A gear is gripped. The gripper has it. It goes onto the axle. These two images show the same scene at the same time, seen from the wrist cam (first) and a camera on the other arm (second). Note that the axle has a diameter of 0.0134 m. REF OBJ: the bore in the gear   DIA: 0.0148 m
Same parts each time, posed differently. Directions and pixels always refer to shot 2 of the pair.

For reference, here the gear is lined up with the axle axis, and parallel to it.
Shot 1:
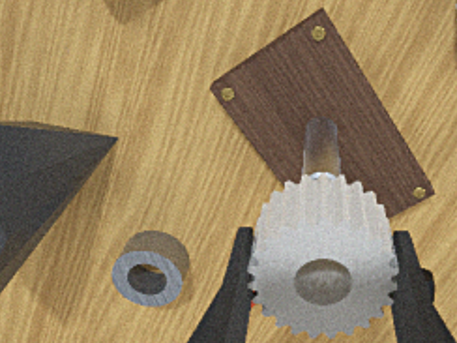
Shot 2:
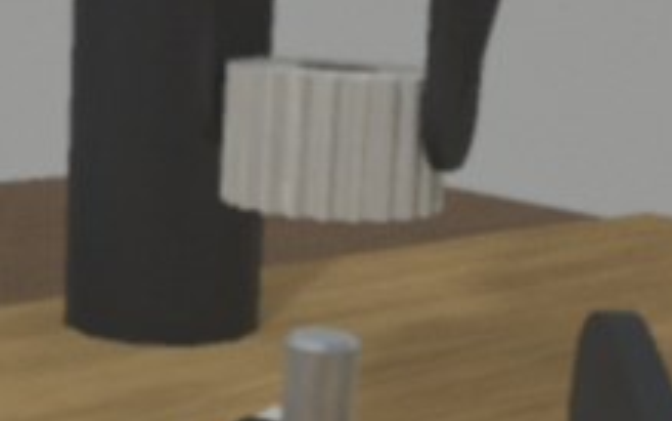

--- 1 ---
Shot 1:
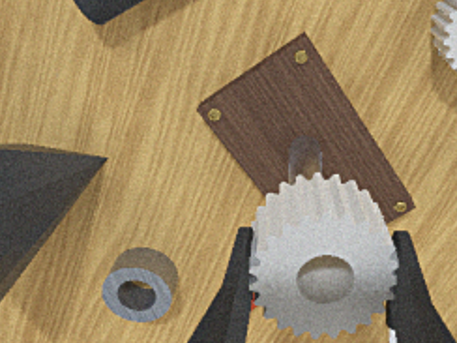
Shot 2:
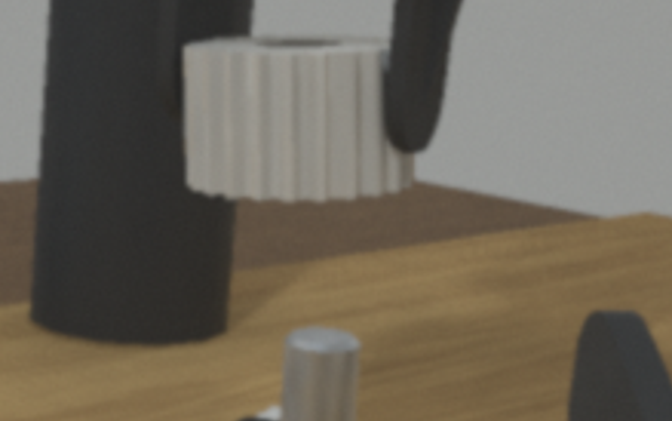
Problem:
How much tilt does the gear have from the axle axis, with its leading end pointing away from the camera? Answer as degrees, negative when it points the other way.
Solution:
0.6
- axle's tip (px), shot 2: (322, 335)
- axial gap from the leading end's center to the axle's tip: 28.2 mm

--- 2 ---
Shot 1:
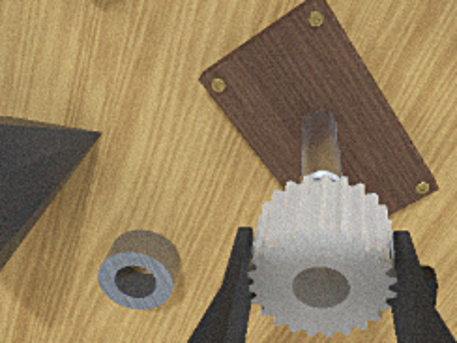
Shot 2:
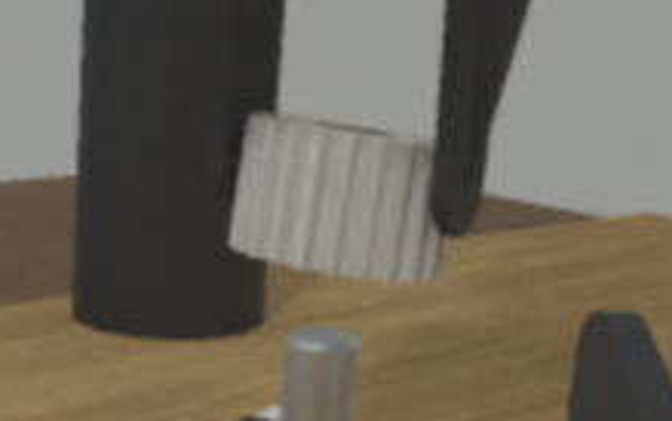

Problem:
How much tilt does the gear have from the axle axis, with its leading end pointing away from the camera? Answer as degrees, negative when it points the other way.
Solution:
-3.5
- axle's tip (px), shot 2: (322, 335)
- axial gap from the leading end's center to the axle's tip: 12.8 mm

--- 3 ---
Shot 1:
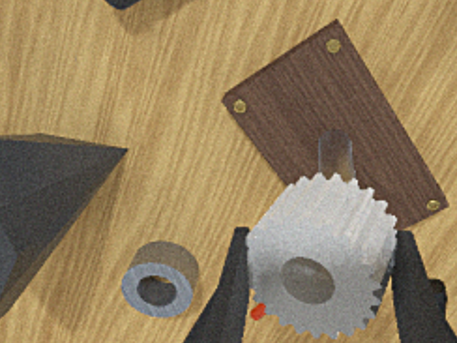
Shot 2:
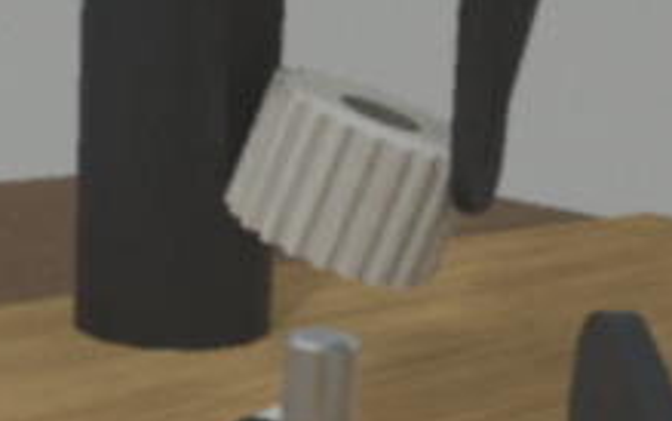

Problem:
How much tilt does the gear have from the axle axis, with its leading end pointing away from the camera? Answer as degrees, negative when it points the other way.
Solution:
6.5
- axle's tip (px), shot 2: (322, 335)
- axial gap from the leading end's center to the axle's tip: 18.6 mm

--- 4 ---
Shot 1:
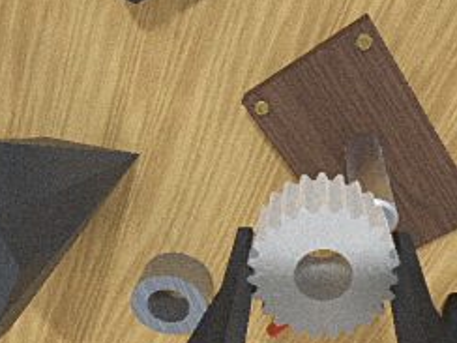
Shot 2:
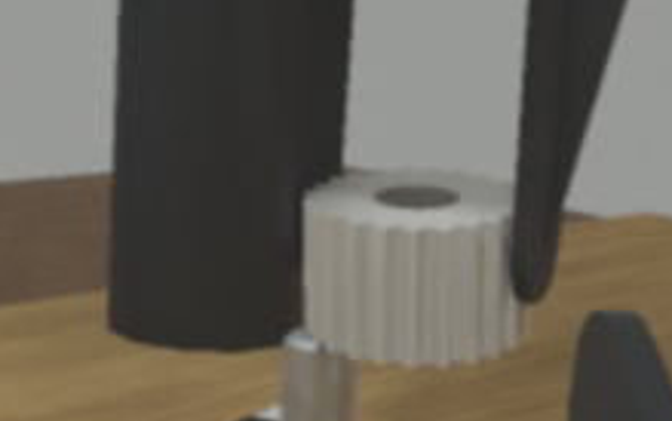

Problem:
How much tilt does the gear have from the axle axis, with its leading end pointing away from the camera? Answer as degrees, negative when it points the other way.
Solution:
6.9
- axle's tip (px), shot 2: (322, 335)
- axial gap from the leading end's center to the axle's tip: 3.5 mm

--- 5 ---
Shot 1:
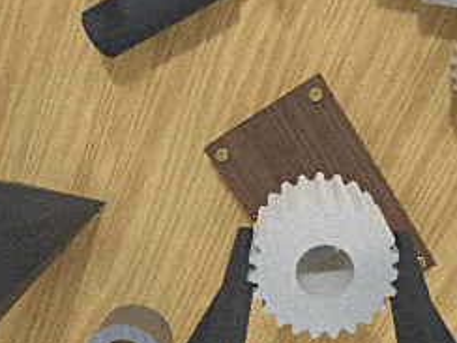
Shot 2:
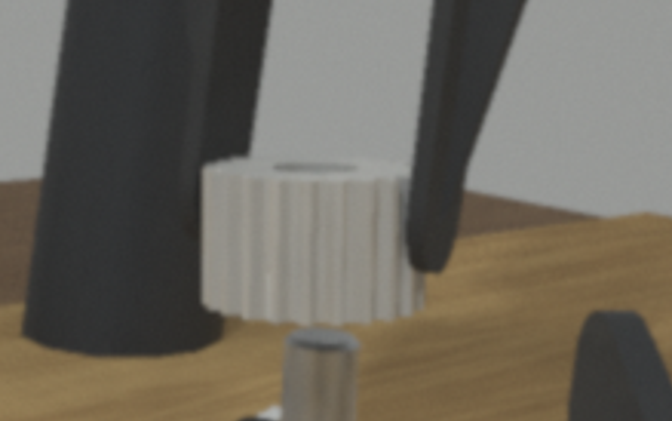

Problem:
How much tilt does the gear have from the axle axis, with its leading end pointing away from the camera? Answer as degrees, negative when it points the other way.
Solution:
-1.6
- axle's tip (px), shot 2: (322, 335)
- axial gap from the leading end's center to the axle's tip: 7.3 mm
